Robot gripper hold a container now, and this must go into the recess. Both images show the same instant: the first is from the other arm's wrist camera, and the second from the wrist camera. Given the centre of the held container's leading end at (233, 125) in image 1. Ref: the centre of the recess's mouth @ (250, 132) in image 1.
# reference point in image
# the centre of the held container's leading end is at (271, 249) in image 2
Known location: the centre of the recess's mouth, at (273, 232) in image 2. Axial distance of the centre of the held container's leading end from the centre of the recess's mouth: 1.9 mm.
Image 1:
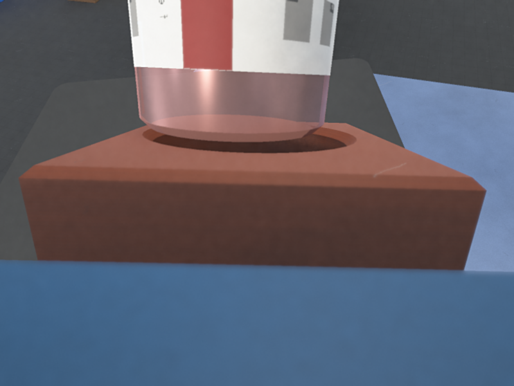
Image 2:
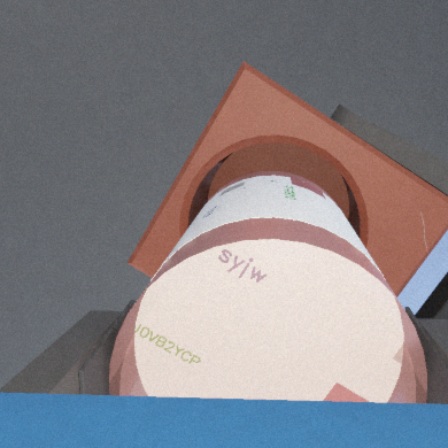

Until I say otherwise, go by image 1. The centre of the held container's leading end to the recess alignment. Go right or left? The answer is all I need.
Right
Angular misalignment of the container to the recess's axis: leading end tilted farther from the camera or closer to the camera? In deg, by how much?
Farther, 2 degrees
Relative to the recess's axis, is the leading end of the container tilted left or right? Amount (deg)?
Left, 1 degree
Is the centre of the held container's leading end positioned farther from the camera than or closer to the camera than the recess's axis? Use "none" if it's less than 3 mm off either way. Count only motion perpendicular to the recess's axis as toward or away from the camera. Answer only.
none
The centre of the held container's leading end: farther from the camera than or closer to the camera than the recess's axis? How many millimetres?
Closer, 1.8 mm
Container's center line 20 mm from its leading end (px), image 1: (235, 34)
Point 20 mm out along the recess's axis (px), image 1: (252, 45)
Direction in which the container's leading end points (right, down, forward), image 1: [-0.04, 0.93, 0.37]
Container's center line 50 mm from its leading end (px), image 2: (269, 314)
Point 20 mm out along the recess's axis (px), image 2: (269, 249)
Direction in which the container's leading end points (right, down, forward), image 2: [0.01, -0.28, 0.96]
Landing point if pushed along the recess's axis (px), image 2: (271, 248)
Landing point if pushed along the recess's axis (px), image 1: (233, 133)
